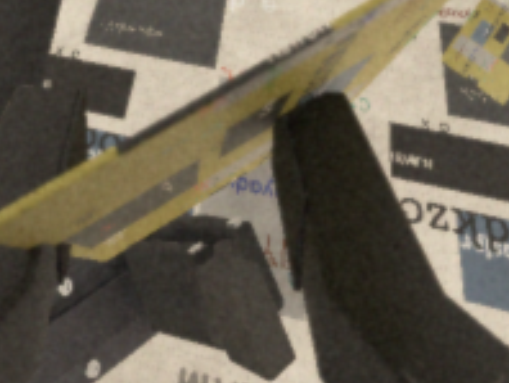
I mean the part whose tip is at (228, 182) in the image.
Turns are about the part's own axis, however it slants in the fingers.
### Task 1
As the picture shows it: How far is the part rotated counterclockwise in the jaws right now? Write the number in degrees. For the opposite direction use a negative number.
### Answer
29

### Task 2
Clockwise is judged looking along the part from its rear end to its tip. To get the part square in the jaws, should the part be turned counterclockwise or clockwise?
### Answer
Clockwise

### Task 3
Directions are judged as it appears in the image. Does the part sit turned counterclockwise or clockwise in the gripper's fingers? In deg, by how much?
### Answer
29° counterclockwise

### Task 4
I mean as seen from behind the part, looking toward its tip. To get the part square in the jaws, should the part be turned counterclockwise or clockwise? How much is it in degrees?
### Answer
29° clockwise
